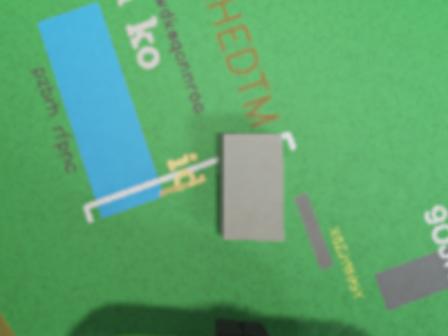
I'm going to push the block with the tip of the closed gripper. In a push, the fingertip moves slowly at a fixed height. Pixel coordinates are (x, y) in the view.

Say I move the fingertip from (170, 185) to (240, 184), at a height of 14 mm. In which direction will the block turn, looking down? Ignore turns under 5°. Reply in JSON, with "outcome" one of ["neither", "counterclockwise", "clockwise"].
{"outcome": "neither"}
